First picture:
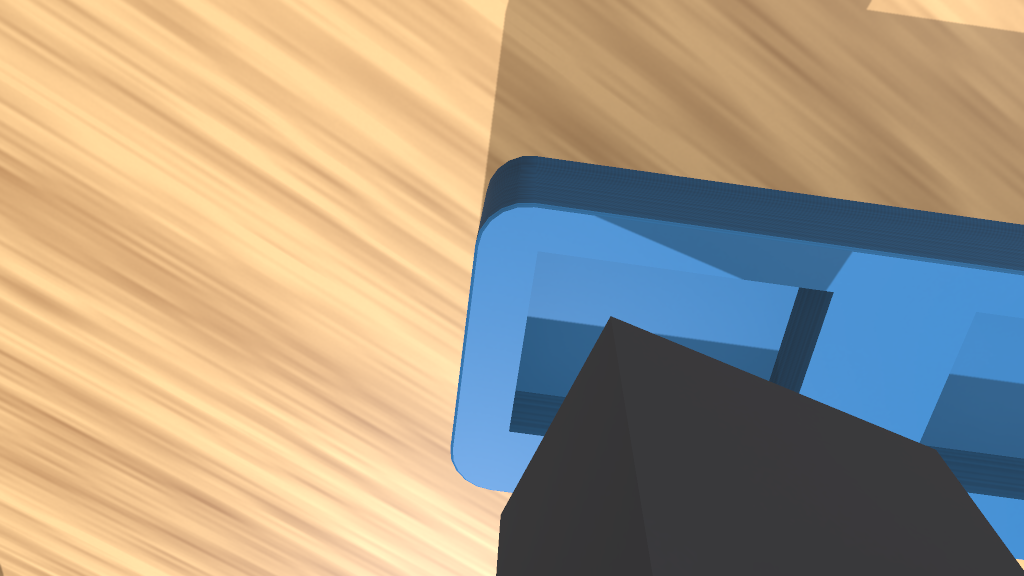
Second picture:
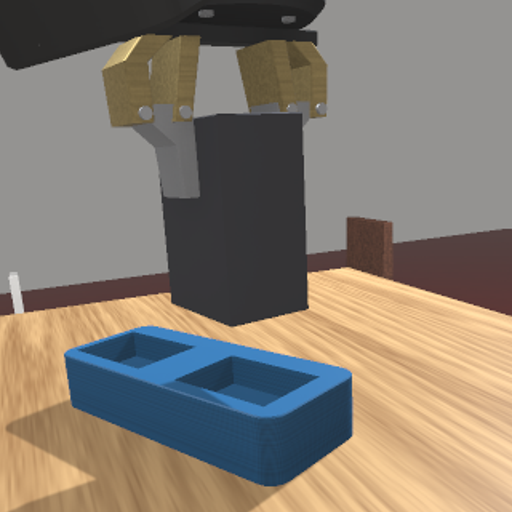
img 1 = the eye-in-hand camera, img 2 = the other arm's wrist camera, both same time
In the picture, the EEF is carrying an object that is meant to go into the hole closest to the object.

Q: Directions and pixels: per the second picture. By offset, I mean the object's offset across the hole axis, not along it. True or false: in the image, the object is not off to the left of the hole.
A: False

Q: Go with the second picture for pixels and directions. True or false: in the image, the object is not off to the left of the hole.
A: False

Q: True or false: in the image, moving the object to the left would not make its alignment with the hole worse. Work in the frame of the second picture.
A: False

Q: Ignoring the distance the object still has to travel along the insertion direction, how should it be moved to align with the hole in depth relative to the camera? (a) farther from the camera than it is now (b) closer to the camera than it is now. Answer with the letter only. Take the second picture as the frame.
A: b

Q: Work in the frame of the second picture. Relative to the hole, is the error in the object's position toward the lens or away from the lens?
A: Away from the lens

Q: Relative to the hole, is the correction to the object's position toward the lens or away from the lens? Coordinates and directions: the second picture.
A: Toward the lens
